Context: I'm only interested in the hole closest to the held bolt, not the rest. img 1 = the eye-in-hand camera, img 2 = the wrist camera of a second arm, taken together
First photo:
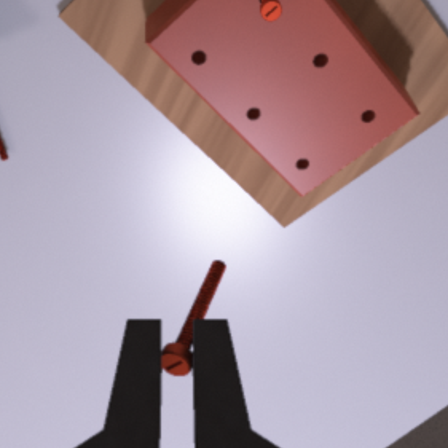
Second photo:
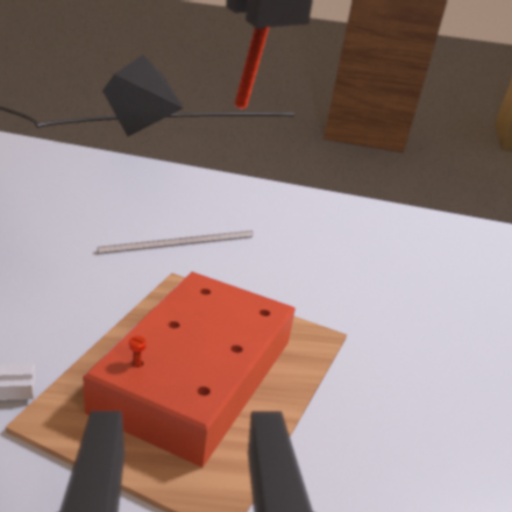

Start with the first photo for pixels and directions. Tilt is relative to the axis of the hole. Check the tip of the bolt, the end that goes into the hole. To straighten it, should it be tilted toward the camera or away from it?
Toward the camera
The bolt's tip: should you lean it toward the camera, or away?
toward
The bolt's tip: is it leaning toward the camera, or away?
away
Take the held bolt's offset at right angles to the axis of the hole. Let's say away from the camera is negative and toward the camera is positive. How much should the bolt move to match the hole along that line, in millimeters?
+1.3 mm
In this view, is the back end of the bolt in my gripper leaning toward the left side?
Yes
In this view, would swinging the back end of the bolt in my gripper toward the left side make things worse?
Yes
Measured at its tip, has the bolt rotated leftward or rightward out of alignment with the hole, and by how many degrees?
Rightward, 20°
